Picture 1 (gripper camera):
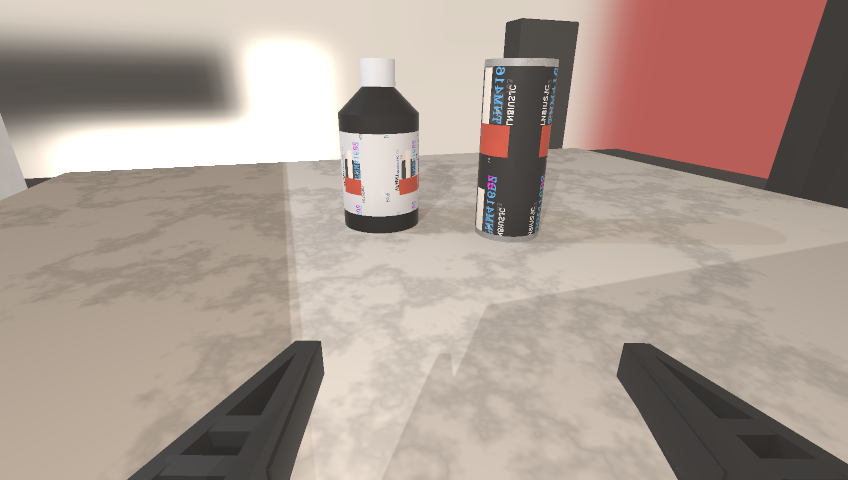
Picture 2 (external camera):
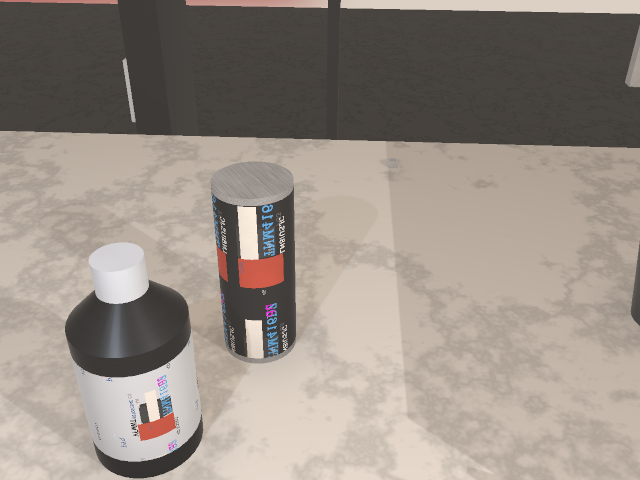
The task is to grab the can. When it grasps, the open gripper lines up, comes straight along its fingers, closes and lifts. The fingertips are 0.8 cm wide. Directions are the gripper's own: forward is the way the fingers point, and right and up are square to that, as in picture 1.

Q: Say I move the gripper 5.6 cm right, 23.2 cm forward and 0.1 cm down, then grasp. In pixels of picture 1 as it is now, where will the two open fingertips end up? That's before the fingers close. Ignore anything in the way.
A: (472, 158) and (552, 159)

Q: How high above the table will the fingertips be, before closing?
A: 6.6 cm

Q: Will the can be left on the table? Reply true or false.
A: true
